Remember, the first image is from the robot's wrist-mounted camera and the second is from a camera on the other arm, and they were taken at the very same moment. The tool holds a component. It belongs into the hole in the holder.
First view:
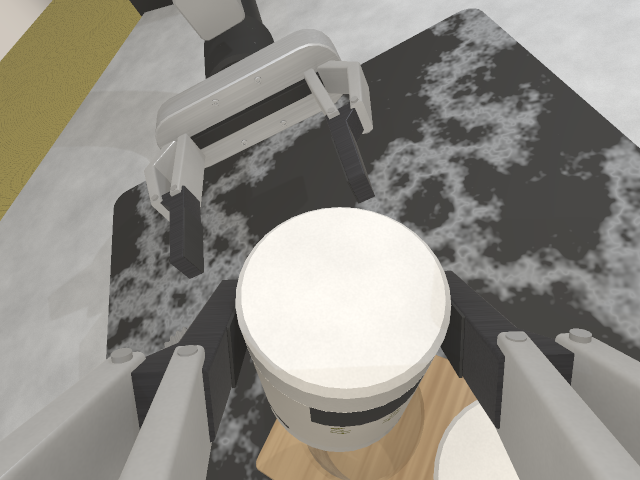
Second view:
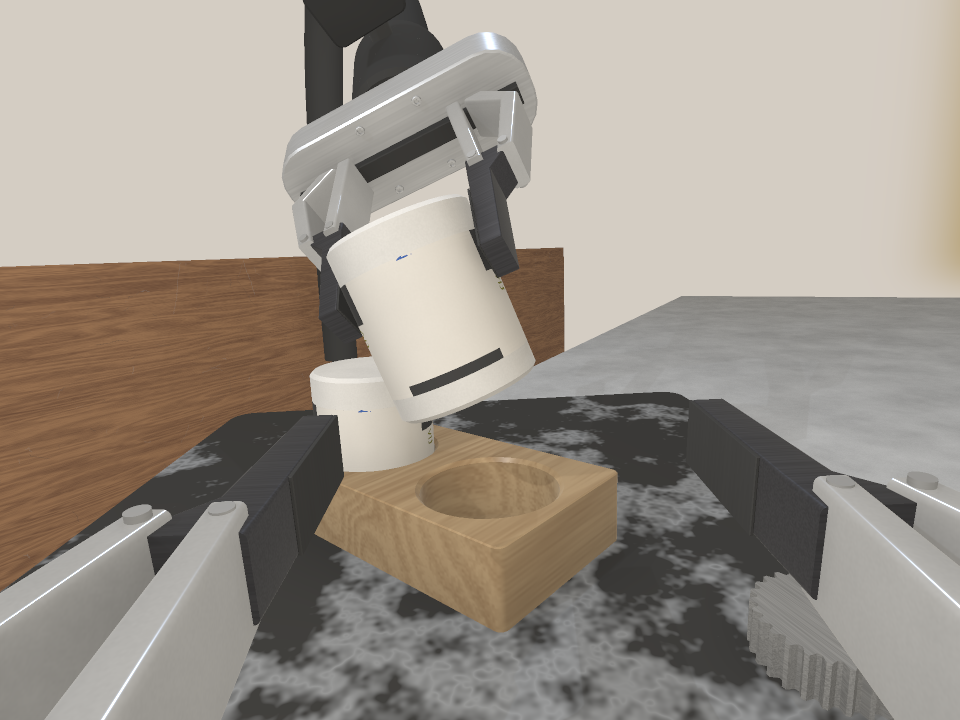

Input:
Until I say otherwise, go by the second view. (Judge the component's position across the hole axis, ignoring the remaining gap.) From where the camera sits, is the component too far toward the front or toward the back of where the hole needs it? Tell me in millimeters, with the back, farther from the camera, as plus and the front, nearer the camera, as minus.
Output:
-4 mm

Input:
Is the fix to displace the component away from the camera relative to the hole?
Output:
Yes

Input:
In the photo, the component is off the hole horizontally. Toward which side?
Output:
The left side

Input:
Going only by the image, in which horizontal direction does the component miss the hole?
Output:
Leftward

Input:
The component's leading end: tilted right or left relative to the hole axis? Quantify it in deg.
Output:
Right, 21°

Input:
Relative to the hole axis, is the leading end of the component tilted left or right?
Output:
Right

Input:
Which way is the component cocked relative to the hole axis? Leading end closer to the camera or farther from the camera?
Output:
Closer

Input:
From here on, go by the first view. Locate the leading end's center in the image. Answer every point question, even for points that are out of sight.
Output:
(337, 373)

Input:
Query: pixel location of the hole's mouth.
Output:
(357, 410)

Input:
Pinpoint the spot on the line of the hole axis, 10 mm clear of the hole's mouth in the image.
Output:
(351, 406)

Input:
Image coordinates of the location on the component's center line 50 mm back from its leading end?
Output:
(340, 326)

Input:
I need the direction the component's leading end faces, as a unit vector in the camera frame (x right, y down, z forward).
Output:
[0.01, 0.58, 0.81]

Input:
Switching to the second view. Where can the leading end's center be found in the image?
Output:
(470, 392)

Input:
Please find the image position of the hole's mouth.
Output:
(489, 484)

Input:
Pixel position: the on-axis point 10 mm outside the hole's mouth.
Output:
(488, 463)

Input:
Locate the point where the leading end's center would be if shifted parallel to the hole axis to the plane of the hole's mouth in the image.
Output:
(474, 488)

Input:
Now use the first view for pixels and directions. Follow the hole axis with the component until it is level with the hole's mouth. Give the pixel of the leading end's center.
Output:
(367, 397)
